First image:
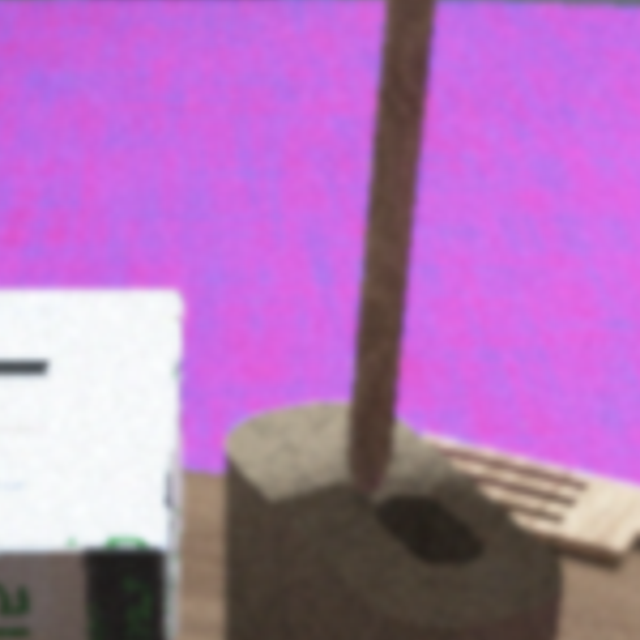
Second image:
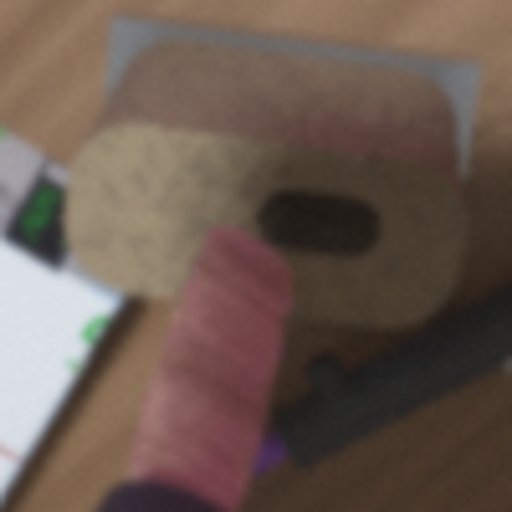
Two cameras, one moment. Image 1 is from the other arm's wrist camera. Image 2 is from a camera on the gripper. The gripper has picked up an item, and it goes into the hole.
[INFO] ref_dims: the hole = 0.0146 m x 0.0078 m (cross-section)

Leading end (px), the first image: (366, 476)
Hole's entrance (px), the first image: (428, 529)
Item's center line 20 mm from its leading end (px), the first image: (382, 294)
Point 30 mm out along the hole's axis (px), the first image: (447, 253)
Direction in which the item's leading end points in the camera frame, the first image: [-0.12, 0.84, 0.53]
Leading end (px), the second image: (251, 251)
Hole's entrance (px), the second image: (319, 223)
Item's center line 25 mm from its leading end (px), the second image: (228, 331)
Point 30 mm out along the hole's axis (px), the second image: (304, 330)
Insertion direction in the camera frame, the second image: [-0.01, -0.29, 0.96]
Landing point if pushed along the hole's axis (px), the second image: (253, 241)
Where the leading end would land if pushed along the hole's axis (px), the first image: (365, 502)
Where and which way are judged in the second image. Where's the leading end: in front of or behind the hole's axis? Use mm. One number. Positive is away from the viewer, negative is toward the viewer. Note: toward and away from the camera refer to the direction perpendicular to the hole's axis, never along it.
3.6
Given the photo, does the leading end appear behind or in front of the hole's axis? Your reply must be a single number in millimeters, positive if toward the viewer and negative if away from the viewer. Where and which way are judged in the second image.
-3.6
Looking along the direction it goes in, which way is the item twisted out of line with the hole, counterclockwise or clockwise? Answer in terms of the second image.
It's twisted 29° clockwise out of line.
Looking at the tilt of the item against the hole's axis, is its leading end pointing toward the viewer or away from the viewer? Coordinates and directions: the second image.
Away
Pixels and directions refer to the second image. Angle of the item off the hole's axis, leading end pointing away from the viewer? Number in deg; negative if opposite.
3
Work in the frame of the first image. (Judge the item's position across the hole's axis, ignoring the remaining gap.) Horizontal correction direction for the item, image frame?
right
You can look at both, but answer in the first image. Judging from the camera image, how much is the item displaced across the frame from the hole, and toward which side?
6.5 mm toward the left
